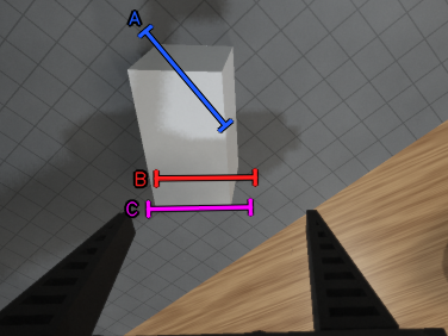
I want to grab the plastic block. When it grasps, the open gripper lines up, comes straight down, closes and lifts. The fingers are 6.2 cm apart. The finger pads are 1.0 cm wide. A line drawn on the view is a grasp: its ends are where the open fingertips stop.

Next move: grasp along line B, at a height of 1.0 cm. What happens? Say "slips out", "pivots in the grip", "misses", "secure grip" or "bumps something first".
secure grip
